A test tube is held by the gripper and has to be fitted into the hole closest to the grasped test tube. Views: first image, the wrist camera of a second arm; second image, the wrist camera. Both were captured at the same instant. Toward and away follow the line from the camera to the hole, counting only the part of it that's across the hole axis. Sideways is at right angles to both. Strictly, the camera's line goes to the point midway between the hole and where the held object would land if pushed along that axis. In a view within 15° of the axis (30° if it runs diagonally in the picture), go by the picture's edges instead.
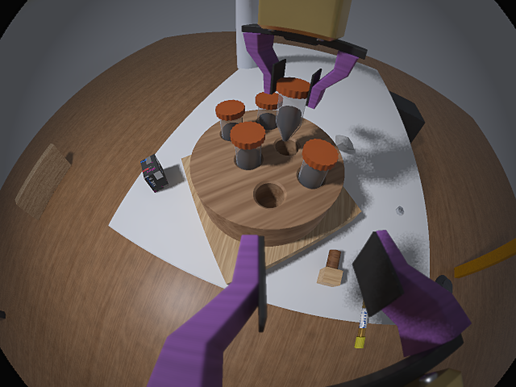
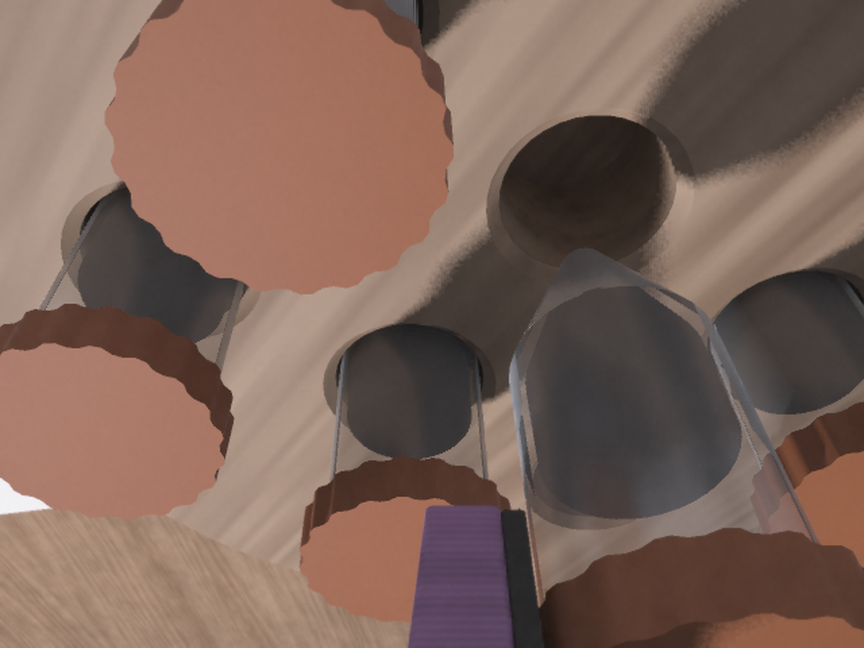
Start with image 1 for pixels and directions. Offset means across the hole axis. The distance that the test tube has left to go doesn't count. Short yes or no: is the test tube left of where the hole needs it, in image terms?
Yes
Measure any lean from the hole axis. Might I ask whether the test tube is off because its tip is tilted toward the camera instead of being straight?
Yes
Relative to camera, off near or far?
Near
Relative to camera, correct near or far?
Far
